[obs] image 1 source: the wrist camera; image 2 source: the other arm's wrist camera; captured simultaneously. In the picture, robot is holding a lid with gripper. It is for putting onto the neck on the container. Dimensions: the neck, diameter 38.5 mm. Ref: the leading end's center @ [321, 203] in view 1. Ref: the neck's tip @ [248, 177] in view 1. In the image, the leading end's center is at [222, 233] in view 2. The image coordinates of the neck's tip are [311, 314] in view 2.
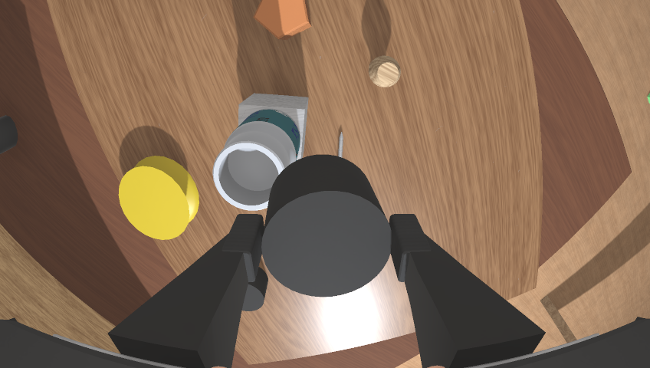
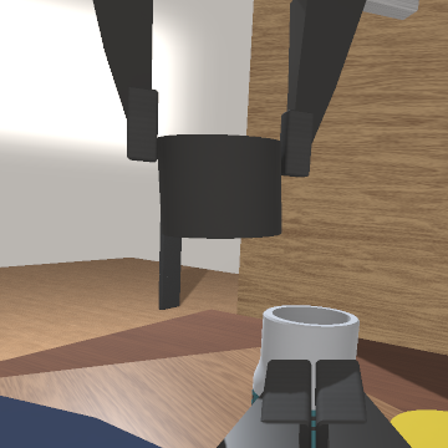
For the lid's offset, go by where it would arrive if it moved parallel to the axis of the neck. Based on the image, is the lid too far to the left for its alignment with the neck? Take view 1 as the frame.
No
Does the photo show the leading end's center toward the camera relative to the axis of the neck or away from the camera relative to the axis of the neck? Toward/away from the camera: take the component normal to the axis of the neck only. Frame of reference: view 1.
toward
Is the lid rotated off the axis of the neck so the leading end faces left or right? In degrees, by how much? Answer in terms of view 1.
4° left
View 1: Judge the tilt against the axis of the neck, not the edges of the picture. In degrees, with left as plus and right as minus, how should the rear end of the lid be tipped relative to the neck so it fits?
+4°
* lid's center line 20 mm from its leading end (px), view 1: [325, 230]
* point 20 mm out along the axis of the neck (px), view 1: [238, 196]
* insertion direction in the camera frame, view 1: [0.00, -0.42, 0.91]
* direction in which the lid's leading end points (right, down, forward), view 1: [-0.07, -0.42, 0.91]
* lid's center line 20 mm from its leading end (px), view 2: [221, 176]
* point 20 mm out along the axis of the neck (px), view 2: [315, 265]
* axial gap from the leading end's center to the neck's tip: 30 mm
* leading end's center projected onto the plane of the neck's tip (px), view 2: [219, 314]
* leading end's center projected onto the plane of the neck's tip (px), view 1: [322, 174]
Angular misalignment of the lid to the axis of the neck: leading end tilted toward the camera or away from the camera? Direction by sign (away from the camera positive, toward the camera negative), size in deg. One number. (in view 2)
1
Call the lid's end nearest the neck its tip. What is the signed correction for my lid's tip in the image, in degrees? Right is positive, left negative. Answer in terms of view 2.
-4°
